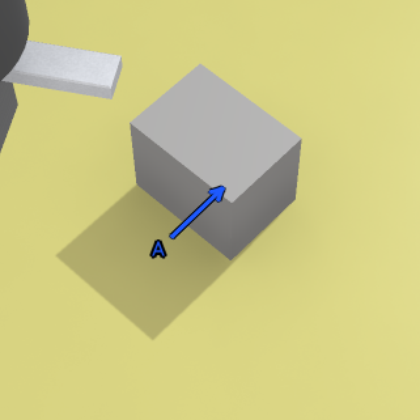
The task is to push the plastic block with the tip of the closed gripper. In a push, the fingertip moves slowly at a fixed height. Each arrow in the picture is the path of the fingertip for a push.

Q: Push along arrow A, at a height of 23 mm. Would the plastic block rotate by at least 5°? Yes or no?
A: Yes
